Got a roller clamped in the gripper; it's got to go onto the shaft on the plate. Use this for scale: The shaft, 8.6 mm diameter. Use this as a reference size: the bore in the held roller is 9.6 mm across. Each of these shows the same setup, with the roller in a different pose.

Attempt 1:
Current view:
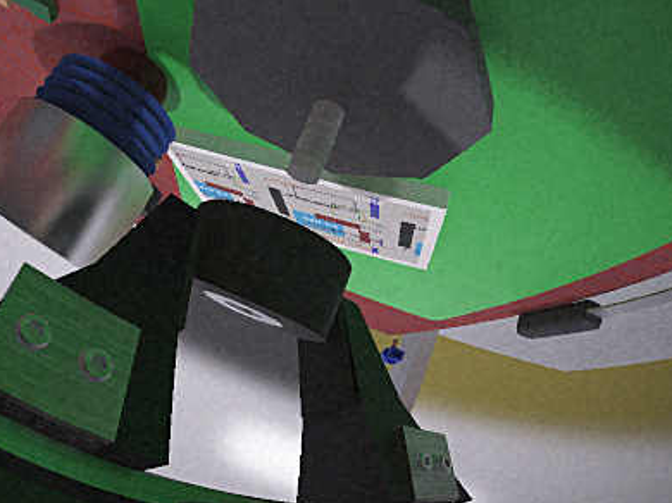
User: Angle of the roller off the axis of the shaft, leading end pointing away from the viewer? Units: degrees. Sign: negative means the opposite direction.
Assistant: 0
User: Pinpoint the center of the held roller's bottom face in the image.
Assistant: [273, 240]
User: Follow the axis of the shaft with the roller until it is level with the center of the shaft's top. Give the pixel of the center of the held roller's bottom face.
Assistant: [302, 175]

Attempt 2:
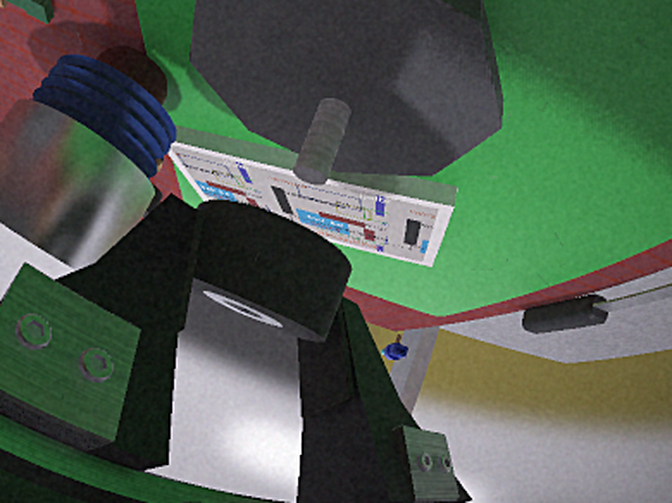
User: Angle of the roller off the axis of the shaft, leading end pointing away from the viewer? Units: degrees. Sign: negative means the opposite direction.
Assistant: 0
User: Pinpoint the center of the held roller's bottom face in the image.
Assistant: [273, 240]
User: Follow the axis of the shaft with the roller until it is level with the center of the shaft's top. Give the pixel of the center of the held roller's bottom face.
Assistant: [300, 176]
